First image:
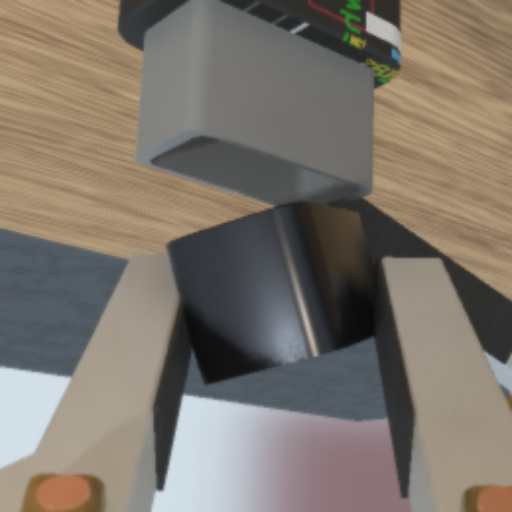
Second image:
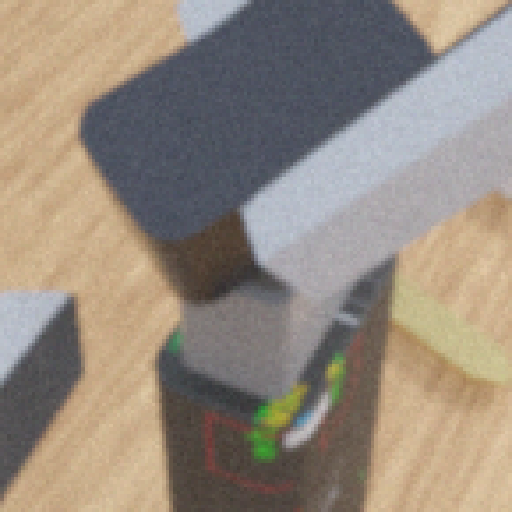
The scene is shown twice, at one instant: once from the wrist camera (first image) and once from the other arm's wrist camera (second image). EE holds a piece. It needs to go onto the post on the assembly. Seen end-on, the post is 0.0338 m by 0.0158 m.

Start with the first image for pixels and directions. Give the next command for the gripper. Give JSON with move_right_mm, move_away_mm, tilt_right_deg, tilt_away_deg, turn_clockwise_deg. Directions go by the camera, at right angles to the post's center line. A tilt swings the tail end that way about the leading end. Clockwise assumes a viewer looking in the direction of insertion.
{"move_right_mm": -2.1, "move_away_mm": -1.7, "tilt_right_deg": -18, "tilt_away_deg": -11, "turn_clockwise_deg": -32}
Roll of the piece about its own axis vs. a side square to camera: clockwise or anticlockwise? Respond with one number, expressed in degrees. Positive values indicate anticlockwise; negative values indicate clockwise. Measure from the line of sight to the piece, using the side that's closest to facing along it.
16
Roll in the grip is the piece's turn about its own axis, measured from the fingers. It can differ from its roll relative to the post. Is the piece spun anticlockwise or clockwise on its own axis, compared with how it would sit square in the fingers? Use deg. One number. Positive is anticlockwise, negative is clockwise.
17
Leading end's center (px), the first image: [269, 226]
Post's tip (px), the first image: [257, 176]
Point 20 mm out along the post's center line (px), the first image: [251, 310]
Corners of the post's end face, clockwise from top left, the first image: [128, 160], [192, 126], [379, 191], [308, 215]
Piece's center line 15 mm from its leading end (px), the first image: [297, 326]
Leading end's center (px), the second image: [277, 175]
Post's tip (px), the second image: [285, 203]
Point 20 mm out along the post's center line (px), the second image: [288, 80]
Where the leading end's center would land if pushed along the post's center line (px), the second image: [276, 215]
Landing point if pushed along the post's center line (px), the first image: [271, 181]
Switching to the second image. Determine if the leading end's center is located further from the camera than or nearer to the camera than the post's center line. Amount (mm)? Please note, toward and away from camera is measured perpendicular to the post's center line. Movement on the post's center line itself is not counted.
Nearer, 2.4 mm
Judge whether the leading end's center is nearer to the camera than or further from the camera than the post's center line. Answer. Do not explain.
Nearer
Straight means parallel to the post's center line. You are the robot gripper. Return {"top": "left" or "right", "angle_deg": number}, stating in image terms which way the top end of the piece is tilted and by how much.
{"top": "left", "angle_deg": 6}
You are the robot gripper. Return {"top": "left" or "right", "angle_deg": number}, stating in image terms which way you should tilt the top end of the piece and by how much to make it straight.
{"top": "right", "angle_deg": 6}
